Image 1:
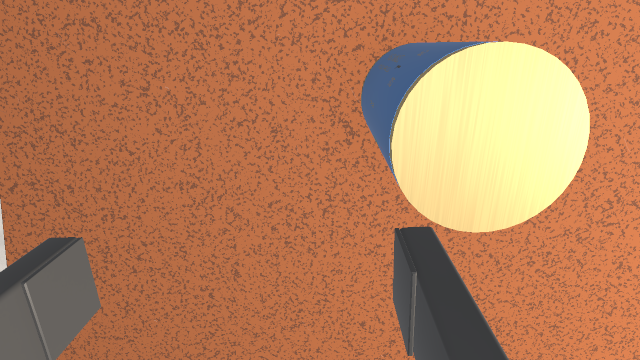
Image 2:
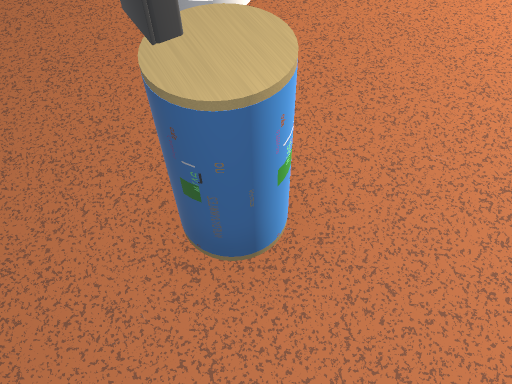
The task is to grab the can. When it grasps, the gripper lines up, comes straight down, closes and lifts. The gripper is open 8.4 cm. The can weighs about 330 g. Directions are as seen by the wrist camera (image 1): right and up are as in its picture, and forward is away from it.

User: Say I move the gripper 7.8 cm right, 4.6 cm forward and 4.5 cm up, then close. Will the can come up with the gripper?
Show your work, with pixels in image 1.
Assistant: Open fingertips: [356, 132] and [571, 125]
Their height above the table: 9.8 cm
Way in: clear.
The fingers overlap it by 2.4 cm from their tips.
Width at the pads: 6.5 cm
Once gripped, the pads press on it head-on.
Weight: about 330 g
Center of mass: [439, 114], 0.1 cm horizontally from the middle of where it's gripped
The pads can hold that.
Answer: Yes.
